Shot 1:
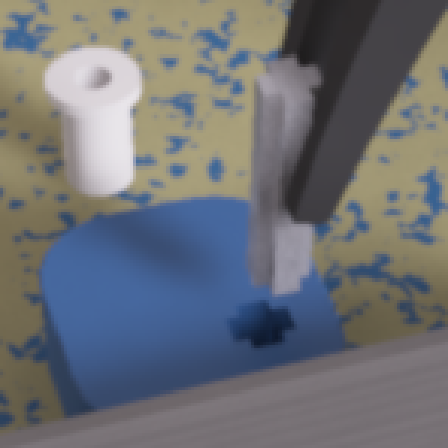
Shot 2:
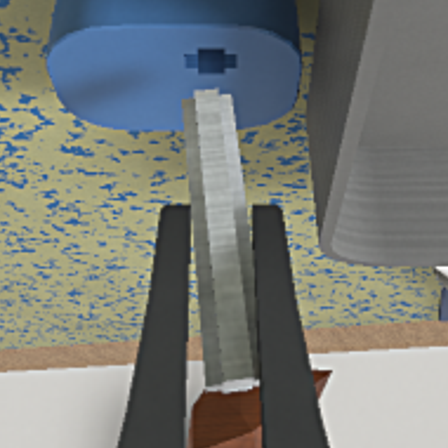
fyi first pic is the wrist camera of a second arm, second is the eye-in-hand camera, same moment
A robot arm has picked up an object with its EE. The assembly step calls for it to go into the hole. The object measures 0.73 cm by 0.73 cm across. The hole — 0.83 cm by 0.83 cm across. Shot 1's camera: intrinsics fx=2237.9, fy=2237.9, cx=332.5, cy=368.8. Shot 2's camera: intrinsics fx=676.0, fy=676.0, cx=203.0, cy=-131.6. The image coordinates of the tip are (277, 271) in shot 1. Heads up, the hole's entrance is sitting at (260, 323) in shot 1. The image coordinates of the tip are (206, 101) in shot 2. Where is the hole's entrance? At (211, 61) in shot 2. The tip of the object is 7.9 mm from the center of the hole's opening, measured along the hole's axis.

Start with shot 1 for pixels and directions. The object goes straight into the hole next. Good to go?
Not yet. Swing the object's back end 2° to the left and 6° further from the camera, pivoting on its tip. Move the object 2.2 mm to the left and 1.4 mm nearer to the camera. Then guide it straight in.
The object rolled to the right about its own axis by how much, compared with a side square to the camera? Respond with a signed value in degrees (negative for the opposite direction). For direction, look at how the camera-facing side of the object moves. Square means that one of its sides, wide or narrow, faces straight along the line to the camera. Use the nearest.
20
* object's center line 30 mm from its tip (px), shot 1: (288, 102)
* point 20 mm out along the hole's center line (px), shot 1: (260, 207)
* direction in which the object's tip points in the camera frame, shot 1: [-0.06, 0.62, 0.78]
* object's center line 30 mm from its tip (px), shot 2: (233, 346)
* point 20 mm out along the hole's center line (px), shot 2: (211, 194)
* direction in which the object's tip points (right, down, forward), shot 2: [-0.10, -0.70, 0.71]
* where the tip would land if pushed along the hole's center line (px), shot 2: (206, 53)
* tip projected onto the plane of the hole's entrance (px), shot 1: (277, 316)
